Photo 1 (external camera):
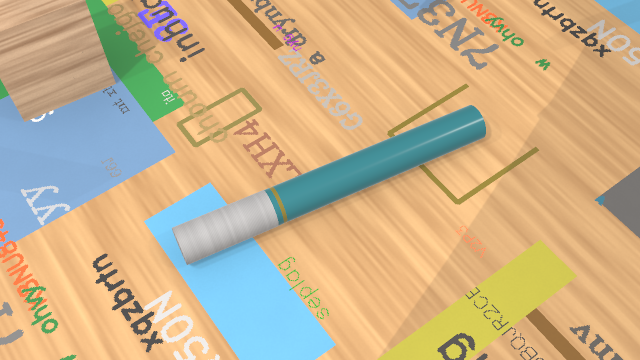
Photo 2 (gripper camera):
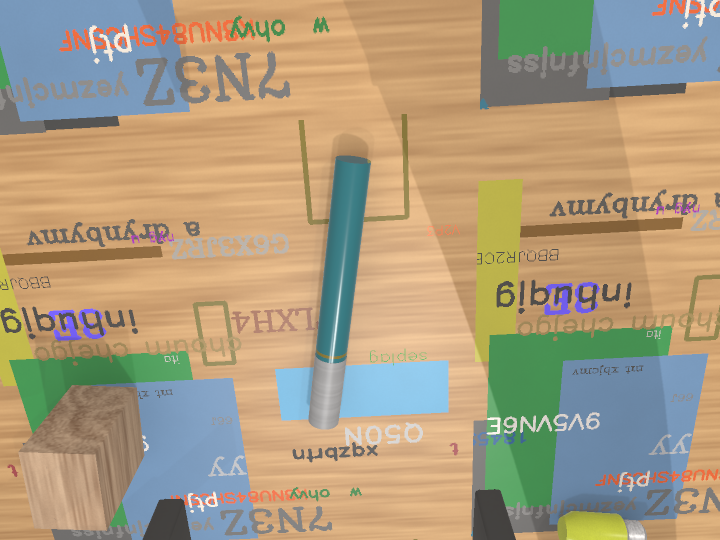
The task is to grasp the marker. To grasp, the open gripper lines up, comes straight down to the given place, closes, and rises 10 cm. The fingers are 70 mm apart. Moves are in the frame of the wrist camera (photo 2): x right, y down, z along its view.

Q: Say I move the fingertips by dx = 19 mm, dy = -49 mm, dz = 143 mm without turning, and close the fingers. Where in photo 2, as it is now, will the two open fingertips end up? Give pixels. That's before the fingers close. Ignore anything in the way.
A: [312, 299] and [454, 295]

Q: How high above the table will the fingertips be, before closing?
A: 5 mm

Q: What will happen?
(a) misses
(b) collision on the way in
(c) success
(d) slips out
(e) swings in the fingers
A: c

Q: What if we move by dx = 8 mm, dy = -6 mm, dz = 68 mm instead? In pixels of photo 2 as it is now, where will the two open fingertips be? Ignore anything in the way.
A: [265, 427] and [457, 421]

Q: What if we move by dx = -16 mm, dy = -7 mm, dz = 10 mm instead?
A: [141, 486] and [405, 478]

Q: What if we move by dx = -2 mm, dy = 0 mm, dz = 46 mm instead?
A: [225, 465] and [439, 458]

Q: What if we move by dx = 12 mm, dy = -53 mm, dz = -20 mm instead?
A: [221, 319] and [548, 308]
